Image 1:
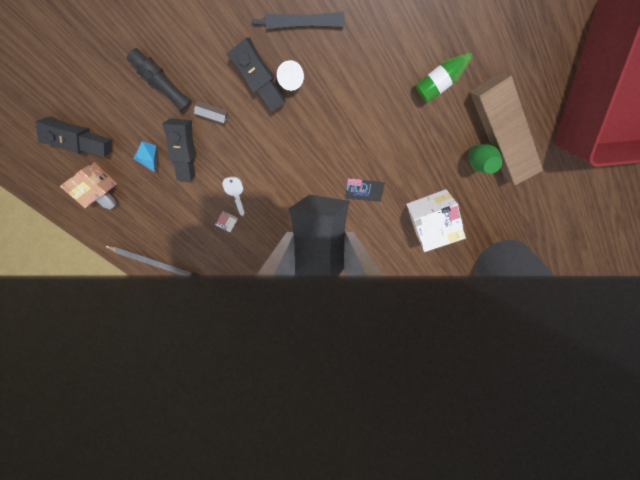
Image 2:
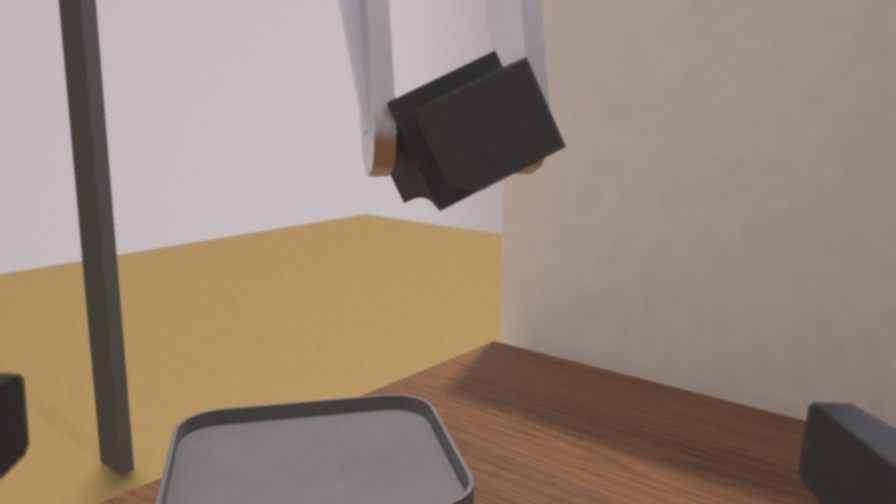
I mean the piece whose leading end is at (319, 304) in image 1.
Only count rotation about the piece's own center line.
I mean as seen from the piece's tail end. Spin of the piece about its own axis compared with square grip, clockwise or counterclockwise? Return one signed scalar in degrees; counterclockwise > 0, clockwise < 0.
-25.2
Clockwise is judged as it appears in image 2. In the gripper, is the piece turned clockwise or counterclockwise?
Counterclockwise
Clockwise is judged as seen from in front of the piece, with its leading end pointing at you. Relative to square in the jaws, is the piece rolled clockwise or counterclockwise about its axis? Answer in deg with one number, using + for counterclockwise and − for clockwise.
+25.2
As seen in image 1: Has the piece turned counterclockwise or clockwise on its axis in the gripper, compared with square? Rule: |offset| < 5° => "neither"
Clockwise
